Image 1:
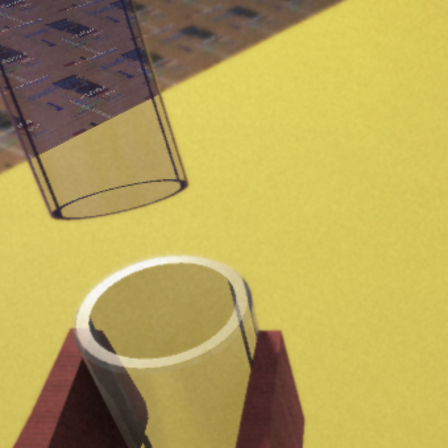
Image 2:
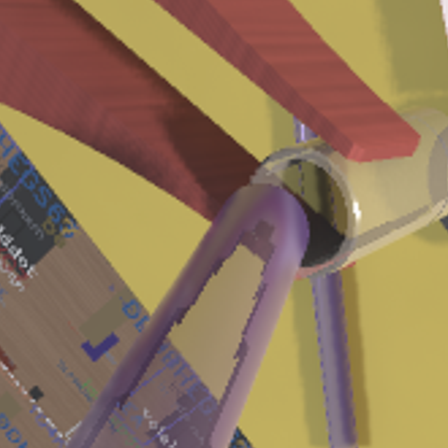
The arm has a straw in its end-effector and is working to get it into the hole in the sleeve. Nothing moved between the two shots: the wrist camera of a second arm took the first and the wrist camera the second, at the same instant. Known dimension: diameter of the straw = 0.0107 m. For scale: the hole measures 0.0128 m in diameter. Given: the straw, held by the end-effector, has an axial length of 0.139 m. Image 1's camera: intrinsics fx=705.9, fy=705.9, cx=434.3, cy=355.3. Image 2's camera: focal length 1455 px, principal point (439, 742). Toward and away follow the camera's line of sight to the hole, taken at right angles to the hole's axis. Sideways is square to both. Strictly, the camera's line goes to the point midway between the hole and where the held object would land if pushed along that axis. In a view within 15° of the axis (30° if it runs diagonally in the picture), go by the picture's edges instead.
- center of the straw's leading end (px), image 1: (121, 198)
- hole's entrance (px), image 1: (163, 307)
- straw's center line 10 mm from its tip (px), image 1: (73, 63)
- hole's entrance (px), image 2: (300, 214)
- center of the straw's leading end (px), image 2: (263, 230)
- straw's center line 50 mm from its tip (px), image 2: (195, 362)
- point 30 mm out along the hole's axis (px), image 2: (176, 265)
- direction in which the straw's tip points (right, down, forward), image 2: [0.02, -0.53, 0.85]
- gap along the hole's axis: 11.2 mm
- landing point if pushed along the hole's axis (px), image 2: (306, 213)
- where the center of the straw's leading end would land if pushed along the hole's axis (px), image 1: (159, 303)
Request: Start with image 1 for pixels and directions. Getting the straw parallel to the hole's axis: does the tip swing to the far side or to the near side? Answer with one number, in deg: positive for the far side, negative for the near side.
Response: 21
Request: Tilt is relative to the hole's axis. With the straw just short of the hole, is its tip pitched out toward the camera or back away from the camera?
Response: Out toward the camera
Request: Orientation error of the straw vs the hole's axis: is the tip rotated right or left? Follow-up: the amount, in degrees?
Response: 0°
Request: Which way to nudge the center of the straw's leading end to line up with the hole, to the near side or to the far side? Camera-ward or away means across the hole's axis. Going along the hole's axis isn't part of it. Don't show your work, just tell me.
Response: near side
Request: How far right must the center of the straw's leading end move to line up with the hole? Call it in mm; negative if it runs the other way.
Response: 0.2
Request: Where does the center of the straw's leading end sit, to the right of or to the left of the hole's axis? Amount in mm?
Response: left, 0.2 mm
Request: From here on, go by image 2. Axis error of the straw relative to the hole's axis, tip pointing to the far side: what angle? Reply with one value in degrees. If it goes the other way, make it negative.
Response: 19
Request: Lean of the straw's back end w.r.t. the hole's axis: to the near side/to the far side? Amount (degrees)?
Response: near side, 19°
